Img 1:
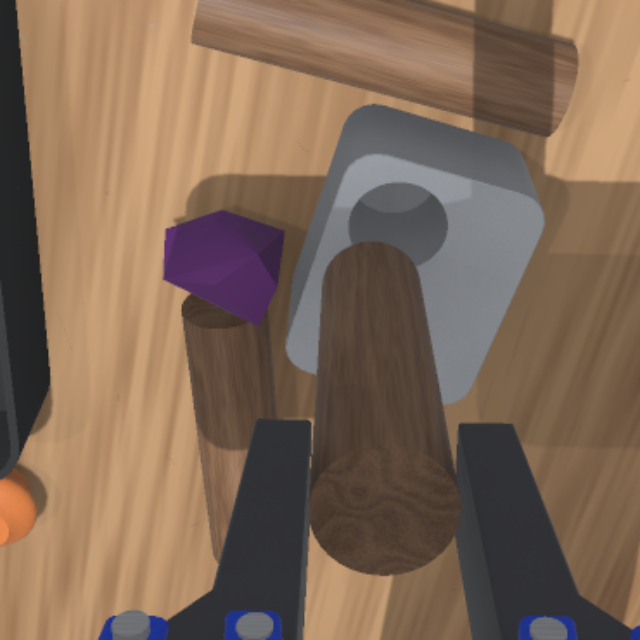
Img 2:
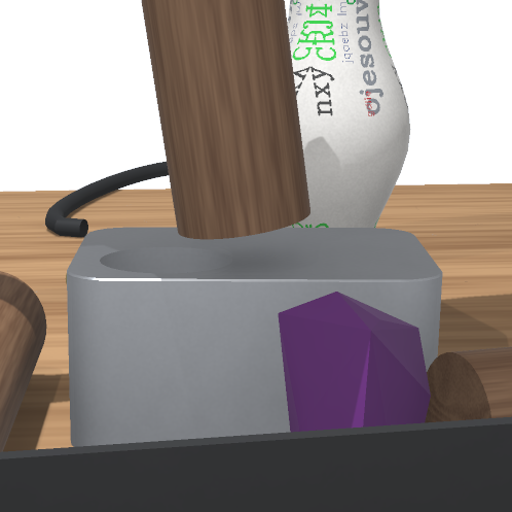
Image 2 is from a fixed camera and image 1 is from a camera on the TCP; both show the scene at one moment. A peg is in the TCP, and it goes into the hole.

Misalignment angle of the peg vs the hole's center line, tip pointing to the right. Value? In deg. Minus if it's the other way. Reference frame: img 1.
-1

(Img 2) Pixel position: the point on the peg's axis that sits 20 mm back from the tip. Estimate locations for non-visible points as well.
[229, 117]

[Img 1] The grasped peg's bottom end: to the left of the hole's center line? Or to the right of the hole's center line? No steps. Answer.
left

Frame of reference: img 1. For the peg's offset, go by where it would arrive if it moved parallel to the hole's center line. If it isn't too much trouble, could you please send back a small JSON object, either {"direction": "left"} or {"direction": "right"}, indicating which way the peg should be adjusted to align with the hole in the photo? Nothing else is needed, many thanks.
{"direction": "right"}

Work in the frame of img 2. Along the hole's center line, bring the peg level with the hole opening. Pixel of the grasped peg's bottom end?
[243, 262]

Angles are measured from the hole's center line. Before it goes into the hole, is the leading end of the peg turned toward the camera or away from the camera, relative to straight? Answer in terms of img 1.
away

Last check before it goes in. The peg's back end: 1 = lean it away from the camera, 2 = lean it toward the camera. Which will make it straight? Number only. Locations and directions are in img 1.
1

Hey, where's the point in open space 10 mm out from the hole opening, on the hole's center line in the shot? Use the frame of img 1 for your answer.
[399, 245]

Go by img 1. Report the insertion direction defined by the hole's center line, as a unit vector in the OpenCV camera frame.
[0.01, -0.44, 0.90]

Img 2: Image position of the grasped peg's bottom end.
[243, 221]

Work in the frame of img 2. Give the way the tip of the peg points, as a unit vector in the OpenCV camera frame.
[0.17, 0.93, 0.32]

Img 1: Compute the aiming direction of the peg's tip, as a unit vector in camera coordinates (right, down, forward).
[0.00, -0.30, 0.96]

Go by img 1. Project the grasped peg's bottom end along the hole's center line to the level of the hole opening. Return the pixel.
[370, 271]

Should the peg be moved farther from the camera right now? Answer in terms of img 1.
No

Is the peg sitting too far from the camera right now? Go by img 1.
Yes

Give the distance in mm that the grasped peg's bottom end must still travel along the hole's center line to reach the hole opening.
8.1 mm

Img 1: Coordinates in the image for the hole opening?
[398, 227]

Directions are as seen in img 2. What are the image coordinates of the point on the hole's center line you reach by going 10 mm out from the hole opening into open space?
[166, 208]

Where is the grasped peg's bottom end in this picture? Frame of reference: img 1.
[371, 287]

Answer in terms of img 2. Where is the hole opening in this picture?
[166, 259]

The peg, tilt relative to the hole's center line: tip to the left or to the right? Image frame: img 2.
right

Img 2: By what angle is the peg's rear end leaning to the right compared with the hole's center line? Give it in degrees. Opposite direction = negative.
-9
